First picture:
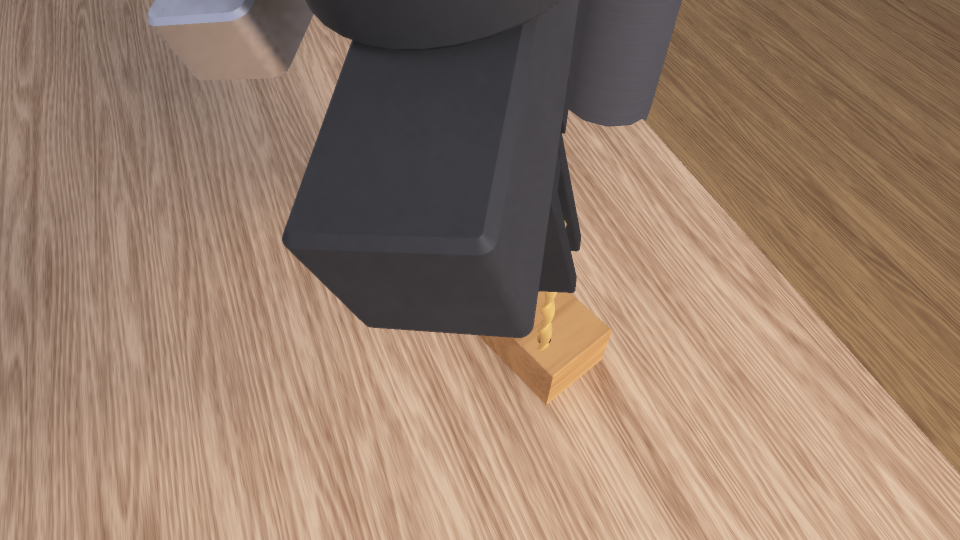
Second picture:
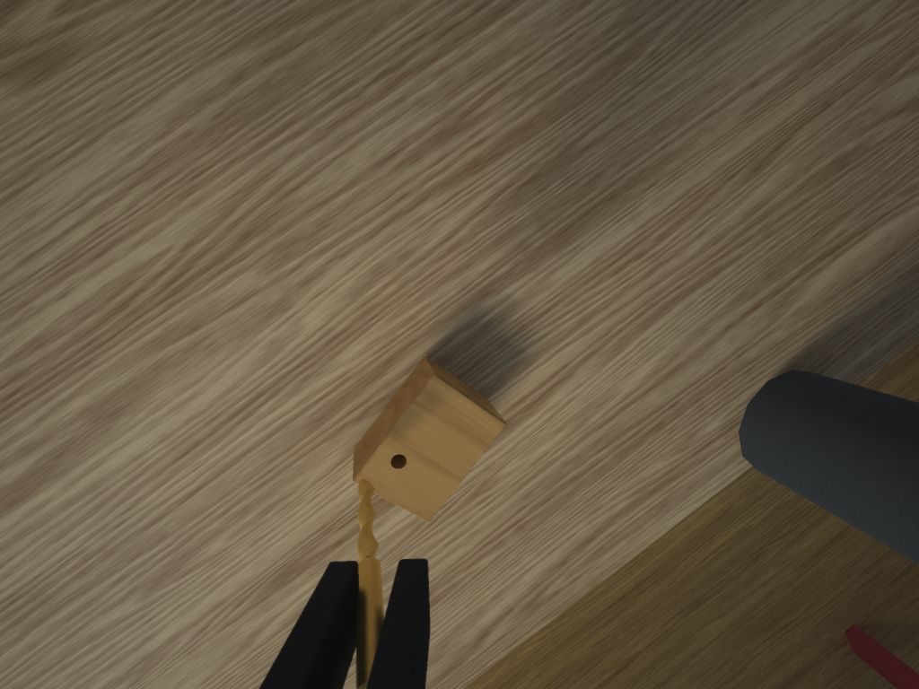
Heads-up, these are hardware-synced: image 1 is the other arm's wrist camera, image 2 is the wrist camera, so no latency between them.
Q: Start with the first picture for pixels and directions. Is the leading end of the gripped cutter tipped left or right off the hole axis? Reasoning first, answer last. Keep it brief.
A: Leading end at (543, 346)
30 mm back along its center line: (546, 313)
If it were straight, that would be at (549, 314)
The difference has a component of 2.9 px left
At about 2.11 px/mm, that's 2.9 / 2.11 = 1.4 mm
Its rear end leans asin(1.4 / 30) = 3° that way, so its leading end points right
Answer: Right

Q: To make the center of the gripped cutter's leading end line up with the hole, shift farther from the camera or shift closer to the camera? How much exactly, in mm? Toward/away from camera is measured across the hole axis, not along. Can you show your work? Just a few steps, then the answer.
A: The first picture: leading end at (543, 346), hole at (543, 338)
The second picture: leading end at (366, 484), hole at (398, 461)
Let g be the gap along the axis, d the offset away from the first picture's camera, and s the offset to the right in the first picture
s ≈ 0.4 mm
In the first picture it looks -4.0 mm out along the axis: 0.54 g + 0.84 d = -4.0
In the second picture it looks -15.3 mm across the axis (right is positive): 0.99 d - 0.15 s = -15.3
Solving: g = 16.5 mm, d = -15.4 mm
Answer: 15.4 mm farther
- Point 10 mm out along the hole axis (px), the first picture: (545, 329)
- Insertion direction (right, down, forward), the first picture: [-0.03, 0.62, 0.79]
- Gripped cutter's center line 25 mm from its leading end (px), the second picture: (367, 517)
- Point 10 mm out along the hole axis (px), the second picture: (400, 472)
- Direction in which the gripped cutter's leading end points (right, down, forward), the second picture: [-0.22, -0.18, 0.96]
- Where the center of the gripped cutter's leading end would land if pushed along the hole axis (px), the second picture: (366, 464)
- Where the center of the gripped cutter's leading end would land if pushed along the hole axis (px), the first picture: (539, 363)
